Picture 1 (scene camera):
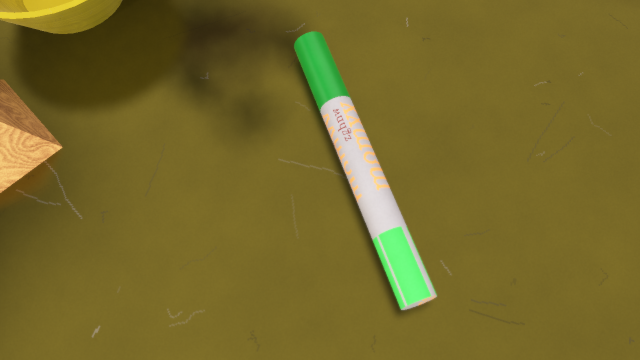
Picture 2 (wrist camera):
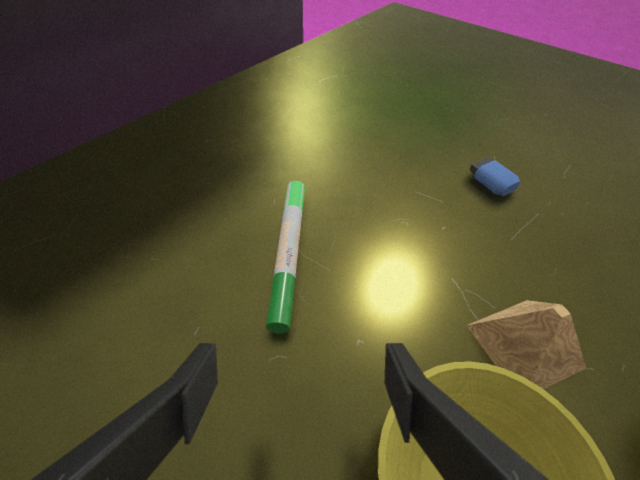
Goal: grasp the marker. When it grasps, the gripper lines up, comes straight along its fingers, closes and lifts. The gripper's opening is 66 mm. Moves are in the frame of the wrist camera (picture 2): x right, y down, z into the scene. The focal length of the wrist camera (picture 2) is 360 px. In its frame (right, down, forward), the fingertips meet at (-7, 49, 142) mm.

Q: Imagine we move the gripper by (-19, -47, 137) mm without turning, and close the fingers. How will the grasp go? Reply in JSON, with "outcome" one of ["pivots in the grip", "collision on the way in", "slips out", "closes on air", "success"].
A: {"outcome": "success"}

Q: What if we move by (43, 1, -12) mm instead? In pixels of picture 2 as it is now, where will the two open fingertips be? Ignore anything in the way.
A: (327, 378) and (509, 377)

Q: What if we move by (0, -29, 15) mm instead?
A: (227, 285) and (378, 285)

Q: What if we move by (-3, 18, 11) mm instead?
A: (217, 396) and (372, 396)

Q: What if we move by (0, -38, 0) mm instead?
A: (217, 265) and (384, 266)

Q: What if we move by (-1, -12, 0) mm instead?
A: (215, 332) and (382, 332)

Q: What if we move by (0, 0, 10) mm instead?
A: (223, 355) and (380, 355)

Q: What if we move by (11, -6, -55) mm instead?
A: (196, 416) and (468, 415)

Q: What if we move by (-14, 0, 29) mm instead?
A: (205, 342) and (344, 342)
